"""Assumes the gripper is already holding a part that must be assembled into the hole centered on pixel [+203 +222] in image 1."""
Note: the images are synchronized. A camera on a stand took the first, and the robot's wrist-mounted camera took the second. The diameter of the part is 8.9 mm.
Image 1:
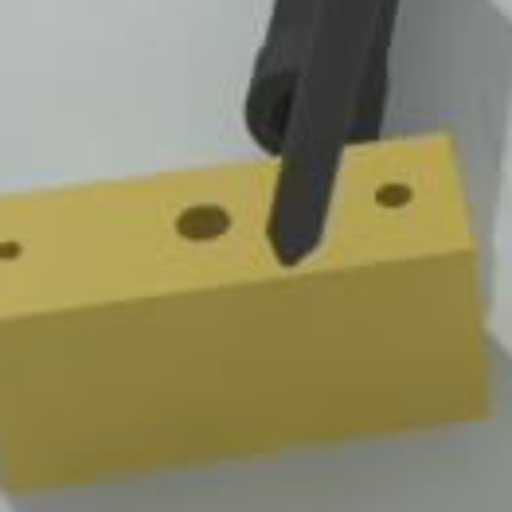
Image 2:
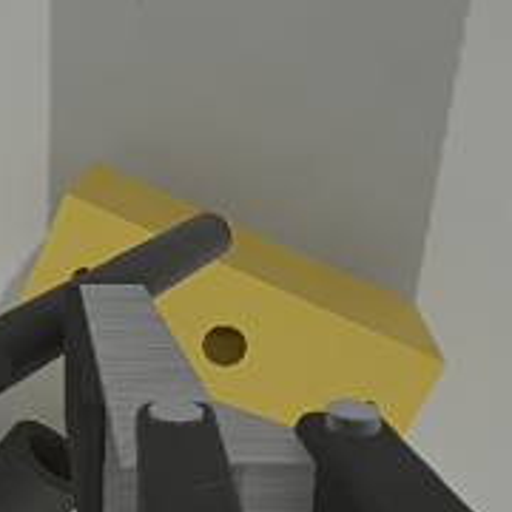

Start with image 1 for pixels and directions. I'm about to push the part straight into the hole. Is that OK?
No. Tilt the part's rear end 18.3 degrees left and 8.0 degrees toward the camera, pivoting on its leading end. Shift the part 0.0120 m left and 0.0243 m away from the camera. Then push it straight in.
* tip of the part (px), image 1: [286, 262]
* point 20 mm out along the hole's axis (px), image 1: [186, 130]
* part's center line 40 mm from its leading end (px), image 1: [337, 46]
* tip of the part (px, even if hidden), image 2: [219, 229]
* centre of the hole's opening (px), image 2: [224, 345]
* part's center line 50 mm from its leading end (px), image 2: [96, 298]
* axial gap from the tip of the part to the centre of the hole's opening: 0.0108 m
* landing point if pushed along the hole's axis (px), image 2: [220, 217]
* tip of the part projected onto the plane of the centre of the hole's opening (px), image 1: [294, 311]

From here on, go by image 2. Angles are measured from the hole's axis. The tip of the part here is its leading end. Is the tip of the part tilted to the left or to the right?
The tip is tilted to the right.
